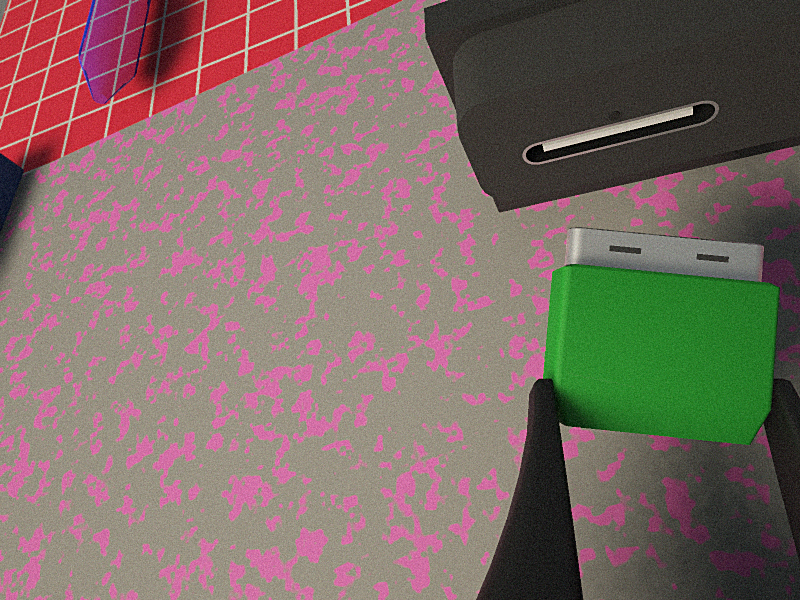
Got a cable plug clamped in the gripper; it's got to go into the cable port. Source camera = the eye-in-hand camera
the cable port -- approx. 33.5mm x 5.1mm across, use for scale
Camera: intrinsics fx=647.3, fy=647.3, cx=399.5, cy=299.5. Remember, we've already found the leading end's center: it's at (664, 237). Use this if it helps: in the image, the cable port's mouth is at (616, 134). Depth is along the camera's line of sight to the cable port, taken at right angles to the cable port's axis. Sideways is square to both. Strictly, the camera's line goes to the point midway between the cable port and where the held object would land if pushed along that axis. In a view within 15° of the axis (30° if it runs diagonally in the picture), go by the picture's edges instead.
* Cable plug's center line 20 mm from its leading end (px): (655, 353)
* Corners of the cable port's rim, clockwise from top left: (525, 148), (713, 100), (712, 120), (530, 164)
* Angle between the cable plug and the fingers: 28 degrees
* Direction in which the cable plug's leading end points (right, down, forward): [0.10, -0.99, 0.05]
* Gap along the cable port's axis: 2.11 cm
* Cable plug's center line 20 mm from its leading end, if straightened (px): (690, 343)
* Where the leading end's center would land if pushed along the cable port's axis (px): (641, 143)
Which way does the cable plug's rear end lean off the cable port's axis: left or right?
Left
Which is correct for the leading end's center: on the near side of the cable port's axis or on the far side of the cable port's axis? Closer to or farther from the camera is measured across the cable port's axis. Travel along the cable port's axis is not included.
Far side
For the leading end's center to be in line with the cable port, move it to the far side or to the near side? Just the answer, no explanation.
Near side
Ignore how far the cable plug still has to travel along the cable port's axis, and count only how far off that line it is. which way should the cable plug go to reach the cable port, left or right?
left
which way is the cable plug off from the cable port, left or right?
right
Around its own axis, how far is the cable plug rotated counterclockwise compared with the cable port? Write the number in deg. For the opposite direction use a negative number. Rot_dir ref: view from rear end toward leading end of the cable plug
-21
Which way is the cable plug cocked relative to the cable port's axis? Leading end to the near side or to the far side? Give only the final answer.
Near side
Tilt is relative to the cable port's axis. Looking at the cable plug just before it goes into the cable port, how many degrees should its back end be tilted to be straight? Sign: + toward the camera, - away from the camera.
+20°
